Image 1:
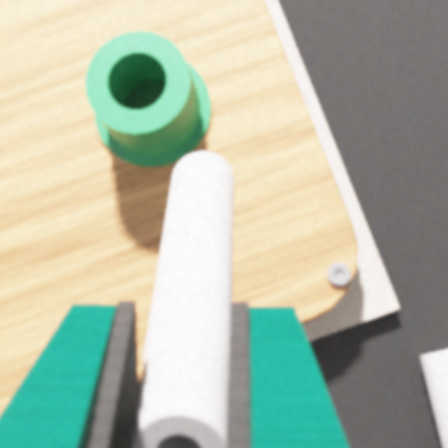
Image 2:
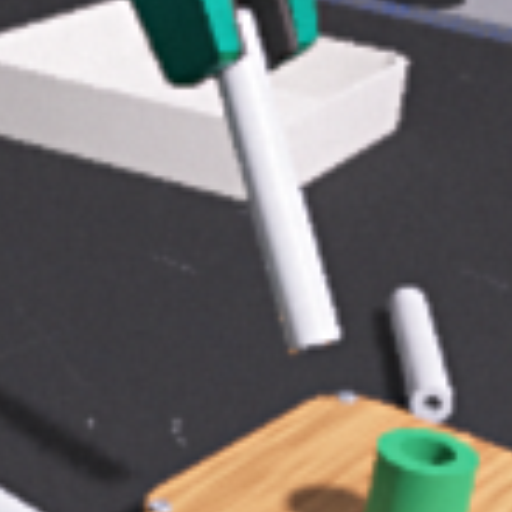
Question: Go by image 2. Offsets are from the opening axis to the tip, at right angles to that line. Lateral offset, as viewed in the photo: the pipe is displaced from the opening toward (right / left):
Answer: Left
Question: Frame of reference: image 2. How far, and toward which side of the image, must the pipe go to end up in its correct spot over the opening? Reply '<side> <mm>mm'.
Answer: right 22mm
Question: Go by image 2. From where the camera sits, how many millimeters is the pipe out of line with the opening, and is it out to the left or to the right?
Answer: 22 mm, to the left
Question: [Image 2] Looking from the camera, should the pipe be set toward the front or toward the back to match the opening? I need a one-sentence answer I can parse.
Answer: It should be set toward the front.
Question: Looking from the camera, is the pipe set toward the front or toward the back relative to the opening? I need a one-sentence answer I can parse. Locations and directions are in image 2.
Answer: It is set toward the back.
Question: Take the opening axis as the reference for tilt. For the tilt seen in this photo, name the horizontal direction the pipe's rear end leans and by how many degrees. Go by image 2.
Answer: Left, 25°
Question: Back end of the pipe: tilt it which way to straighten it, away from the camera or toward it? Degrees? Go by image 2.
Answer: Toward the camera, 24°
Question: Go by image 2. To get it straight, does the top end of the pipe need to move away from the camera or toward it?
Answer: Toward
